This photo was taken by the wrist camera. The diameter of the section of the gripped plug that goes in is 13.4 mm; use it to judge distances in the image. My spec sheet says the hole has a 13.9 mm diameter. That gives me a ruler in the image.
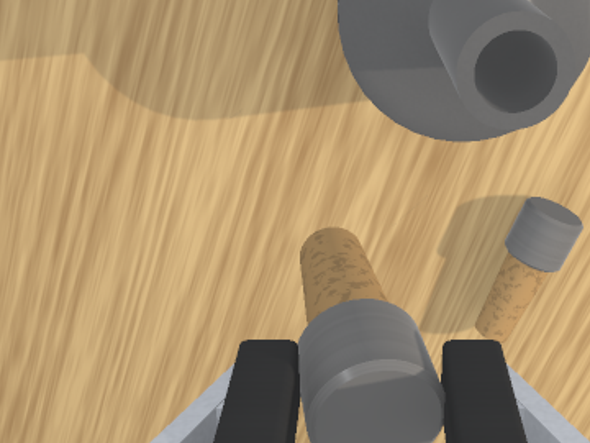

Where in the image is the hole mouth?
(515, 72)

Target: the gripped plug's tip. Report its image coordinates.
(331, 255)

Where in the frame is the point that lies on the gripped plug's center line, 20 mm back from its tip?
(348, 317)

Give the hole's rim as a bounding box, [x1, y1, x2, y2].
[474, 30, 557, 113]

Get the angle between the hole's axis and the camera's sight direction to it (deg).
19

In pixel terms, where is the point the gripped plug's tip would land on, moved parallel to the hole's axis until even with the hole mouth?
(331, 244)

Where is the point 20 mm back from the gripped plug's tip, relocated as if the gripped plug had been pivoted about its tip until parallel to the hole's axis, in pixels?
(330, 313)

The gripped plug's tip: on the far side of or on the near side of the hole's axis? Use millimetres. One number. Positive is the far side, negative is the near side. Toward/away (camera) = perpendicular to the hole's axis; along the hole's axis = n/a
22

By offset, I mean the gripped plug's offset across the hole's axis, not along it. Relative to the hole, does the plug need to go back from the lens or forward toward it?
Forward toward the lens, 22 mm.

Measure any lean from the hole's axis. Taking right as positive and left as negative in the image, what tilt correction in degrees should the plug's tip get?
7°

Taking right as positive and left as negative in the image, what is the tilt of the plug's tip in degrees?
-7°

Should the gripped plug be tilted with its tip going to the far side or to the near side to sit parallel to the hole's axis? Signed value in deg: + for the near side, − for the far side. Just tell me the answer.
-4

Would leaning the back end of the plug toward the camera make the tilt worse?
No
